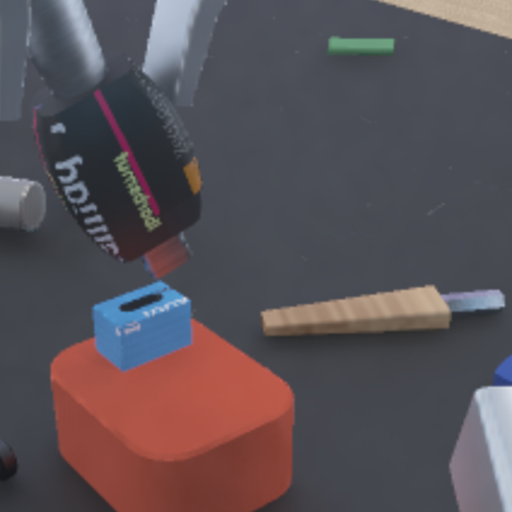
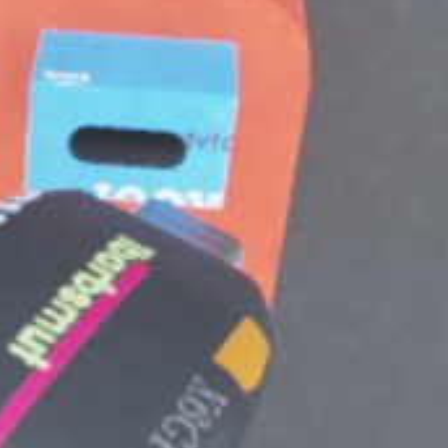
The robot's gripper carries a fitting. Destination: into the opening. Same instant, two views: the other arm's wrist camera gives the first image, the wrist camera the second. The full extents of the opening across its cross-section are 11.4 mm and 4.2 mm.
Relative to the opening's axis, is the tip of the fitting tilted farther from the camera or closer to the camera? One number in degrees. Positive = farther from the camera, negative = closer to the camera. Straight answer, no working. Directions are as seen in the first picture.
11
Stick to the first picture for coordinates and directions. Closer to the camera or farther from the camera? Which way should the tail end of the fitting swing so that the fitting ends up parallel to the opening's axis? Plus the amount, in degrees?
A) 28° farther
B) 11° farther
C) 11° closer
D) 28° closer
B
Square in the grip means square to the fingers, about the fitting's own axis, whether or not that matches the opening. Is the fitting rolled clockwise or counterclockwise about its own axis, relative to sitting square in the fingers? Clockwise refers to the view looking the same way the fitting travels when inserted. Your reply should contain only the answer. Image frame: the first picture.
Clockwise
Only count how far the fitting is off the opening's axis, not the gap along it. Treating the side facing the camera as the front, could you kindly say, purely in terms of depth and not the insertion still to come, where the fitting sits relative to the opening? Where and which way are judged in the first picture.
Behind it
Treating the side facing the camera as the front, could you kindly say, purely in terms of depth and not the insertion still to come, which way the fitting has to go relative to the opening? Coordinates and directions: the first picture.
Toward the front
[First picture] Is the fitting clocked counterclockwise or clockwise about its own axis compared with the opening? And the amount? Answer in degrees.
13° clockwise
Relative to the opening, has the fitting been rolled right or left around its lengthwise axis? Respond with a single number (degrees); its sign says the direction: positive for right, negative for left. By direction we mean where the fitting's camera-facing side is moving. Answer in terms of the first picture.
-13
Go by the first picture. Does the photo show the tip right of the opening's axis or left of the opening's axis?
Right
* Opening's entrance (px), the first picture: (141, 302)
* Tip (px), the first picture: (171, 265)
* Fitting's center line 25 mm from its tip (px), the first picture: (128, 179)
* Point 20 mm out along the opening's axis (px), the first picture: (136, 222)
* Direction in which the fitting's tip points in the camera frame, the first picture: [0.36, 0.71, 0.61]
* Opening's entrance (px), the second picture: (127, 147)
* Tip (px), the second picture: (191, 232)
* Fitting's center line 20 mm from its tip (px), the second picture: (97, 340)
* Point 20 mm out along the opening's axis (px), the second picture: (116, 262)
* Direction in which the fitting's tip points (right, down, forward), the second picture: [0.52, -0.49, 0.70]
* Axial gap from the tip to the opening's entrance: 8.7 mm
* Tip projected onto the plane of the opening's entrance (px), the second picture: (192, 184)
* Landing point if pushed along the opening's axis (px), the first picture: (173, 299)
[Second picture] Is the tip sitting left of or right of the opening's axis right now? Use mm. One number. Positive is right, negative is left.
6.3
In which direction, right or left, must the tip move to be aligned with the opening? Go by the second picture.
Left
